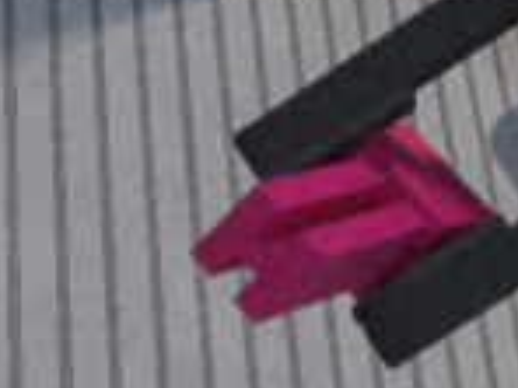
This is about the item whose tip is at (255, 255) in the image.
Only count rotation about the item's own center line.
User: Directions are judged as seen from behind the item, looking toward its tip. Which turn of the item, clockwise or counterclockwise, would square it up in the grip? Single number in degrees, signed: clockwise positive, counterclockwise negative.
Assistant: -8.1
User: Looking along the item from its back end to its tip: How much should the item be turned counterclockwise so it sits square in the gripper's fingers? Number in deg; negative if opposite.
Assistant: 8.1
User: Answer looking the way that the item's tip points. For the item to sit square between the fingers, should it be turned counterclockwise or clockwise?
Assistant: Counterclockwise
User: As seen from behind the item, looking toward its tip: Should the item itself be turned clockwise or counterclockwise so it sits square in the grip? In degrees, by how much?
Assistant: Counterclockwise, 8.1°
